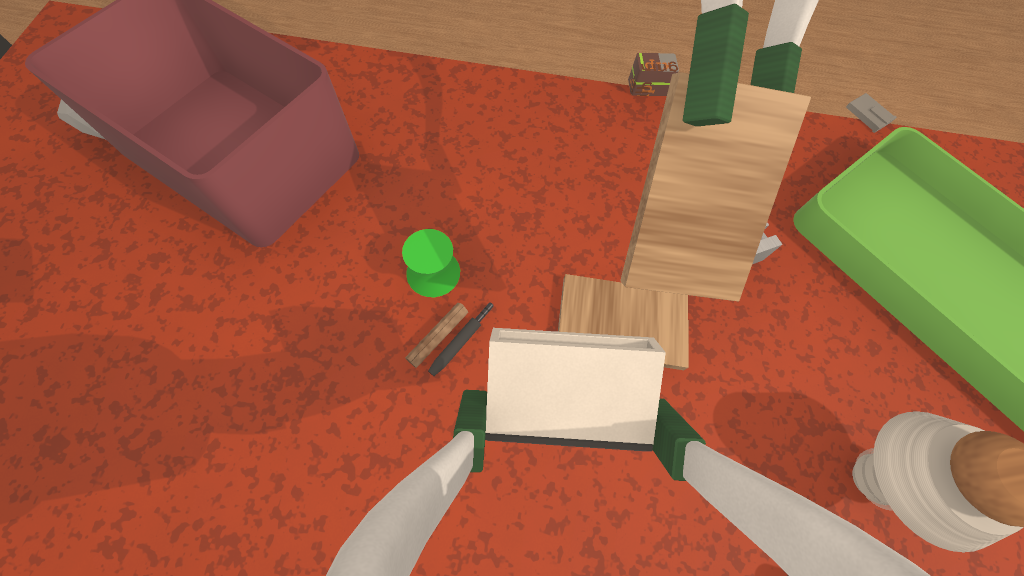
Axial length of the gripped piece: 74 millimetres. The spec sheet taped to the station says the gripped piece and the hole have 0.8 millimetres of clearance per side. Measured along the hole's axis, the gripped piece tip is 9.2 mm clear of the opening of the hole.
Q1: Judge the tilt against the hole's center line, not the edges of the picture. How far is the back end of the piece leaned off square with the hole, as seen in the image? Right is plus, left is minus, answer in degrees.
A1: 8°

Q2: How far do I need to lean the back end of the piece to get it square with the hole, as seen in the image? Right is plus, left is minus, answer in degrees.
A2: -8°

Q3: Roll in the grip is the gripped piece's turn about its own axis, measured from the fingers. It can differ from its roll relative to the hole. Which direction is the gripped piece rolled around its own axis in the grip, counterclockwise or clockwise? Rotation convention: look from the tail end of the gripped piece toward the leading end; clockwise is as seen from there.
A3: Clockwise

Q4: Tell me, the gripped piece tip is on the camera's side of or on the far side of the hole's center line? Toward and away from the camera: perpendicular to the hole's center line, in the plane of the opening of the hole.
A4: Far side

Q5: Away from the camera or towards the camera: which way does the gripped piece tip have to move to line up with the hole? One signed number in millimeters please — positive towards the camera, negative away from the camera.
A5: 46.3

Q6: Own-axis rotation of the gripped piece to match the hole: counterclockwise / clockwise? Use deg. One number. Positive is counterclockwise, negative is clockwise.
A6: -7

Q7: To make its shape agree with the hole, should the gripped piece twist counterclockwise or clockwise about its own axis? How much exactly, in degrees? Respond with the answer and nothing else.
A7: Clockwise, 7 deg

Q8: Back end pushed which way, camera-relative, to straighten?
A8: Away from the camera.
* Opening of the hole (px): (575, 339)
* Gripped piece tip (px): (679, 291)
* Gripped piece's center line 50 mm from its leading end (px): (719, 158)
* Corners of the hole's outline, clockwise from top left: (500, 330), (647, 339), (654, 348), (498, 339)
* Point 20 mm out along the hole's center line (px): (580, 276)
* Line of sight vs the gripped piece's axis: 74 deg
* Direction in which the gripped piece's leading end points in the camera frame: [-0.15, 0.93, 0.34]
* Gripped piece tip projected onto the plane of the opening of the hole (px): (676, 314)
